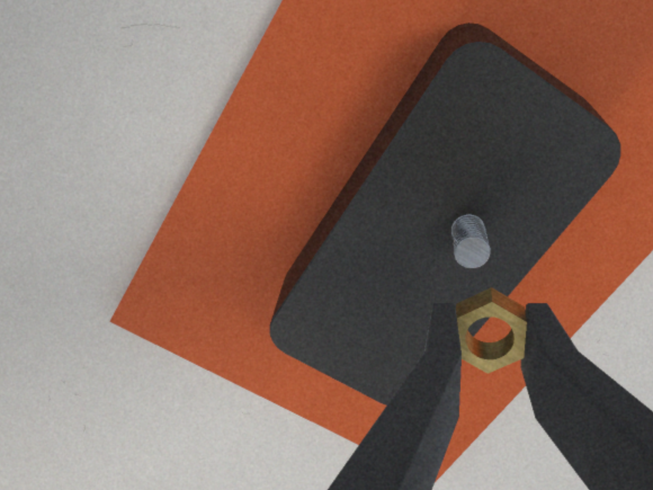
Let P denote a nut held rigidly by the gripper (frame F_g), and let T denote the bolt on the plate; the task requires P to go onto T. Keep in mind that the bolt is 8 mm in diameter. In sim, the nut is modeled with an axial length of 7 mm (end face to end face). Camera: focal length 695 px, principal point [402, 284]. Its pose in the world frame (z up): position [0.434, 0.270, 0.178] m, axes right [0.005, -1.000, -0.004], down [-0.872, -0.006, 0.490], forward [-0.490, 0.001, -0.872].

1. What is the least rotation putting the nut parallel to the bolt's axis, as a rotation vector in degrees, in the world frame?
[5, -6, 0]
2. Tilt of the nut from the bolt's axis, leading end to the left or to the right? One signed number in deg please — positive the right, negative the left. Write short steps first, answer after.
Leading end at [489, 321]
10 mm back along its center line: [490, 347]
If it were straight, that would be at [494, 351]
The difference has a component of 3.8 px to the left
At about 5.62 px/mm, that's 3.8 / 5.62 = 0.7 mm
Its tail end leans asin(0.7 / 10) = 4° that way, so its leading end points to the right
Final answer: 4
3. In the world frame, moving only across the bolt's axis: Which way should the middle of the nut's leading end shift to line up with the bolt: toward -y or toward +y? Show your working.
Move to the right ≈ -0.7 mm, along [0.22, -0.98, 0.00]
Move further from the camera ≈ -3.6 mm, along [-0.98, -0.22, 0.00]
y: -0.7 × -0.98 + -3.6 × -0.22 = 1.5 mm
Final answer: +y
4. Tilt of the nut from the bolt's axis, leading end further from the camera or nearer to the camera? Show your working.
Leading end at [489, 321]
10 mm back along its center line: [490, 347]
If it were straight, that would be at [494, 351]
The difference has a component of 5.4 px nearer to the camera
At about 4.59 px/mm, that's 5.4 / 4.59 = 1.2 mm
Its tail end leans asin(1.2 / 10) = 7° that way, so its leading end points further from the camera
Final answer: further
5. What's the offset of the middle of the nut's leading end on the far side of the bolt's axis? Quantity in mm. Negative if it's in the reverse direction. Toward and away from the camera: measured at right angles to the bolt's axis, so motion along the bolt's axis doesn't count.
3.6
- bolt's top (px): [472, 253]
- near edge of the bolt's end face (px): [469, 237]
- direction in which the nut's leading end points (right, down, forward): [0.09, -0.40, 0.91]
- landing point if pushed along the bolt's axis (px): [478, 266]
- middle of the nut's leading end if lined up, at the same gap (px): [482, 306]
